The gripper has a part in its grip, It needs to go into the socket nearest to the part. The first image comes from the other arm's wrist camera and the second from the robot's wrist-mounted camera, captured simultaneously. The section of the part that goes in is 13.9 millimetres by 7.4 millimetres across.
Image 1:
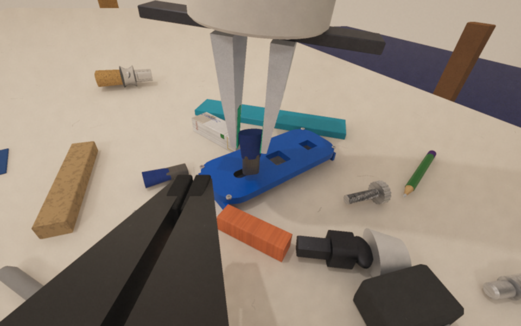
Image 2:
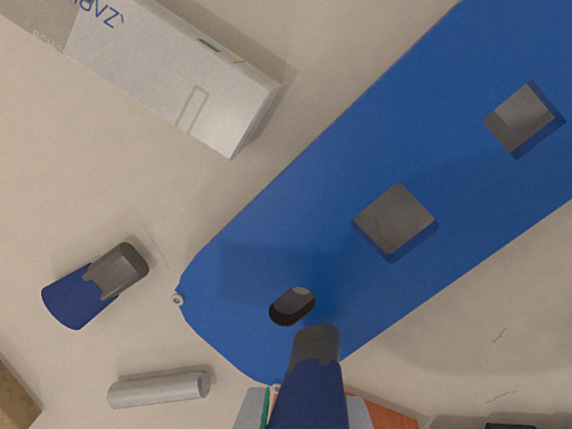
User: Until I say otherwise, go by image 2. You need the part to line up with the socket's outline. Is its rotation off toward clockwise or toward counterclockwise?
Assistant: It's off toward clockwise.
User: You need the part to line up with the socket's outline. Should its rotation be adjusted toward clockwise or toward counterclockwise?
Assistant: It should be adjusted toward counterclockwise.
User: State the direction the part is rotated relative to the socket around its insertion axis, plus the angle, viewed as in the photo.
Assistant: clockwise, 24°
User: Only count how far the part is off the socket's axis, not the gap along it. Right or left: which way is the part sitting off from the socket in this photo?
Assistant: right
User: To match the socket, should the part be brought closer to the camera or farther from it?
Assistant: Closer
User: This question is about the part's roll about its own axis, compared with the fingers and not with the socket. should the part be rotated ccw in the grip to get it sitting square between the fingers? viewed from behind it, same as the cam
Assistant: no
